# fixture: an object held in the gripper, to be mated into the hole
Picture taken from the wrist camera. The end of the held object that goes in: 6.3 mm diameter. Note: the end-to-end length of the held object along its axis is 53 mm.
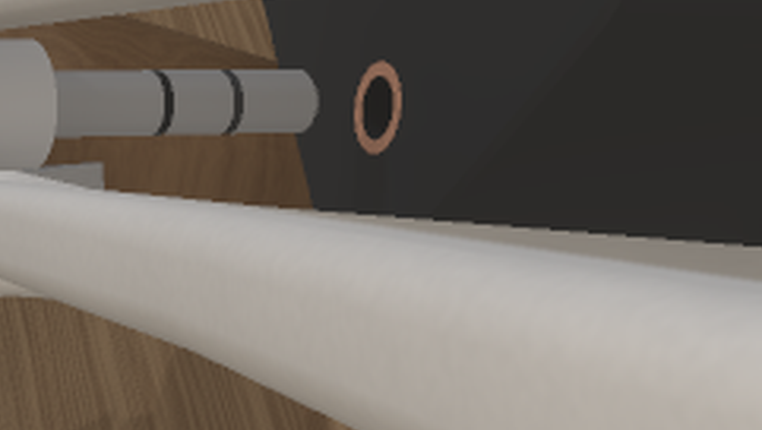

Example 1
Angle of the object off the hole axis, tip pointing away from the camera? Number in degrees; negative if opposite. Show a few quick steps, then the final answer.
If it were straight, the object would be seen about 65° from end-on
It's seen about 57° from end-on
Its rear end leans 65 - 57 = 8° towards the camera, so its tip points away from the camera
=> 8

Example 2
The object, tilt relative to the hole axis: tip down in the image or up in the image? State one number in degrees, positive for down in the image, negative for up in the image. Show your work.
Tip at (306, 100)
30 mm back along its center line: (30, 104)
If it were straight, that would be at (18, 71)
The difference has a component of 31.4 px down in the image
At about 10.37 px/mm, that's 31.4 / 10.37 = 3.0 mm
Its rear end leans asin(3.0 / 30) = 6° that way, so its tip points up in the image
=> -6
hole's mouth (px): (377, 107)
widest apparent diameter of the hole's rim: 65 px
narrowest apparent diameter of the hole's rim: 32 px
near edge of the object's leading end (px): (319, 101)
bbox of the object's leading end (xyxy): [294, 78, 319, 122]
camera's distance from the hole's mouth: 16.9 cm
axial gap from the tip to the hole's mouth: 7.6 mm
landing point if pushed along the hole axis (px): (377, 107)
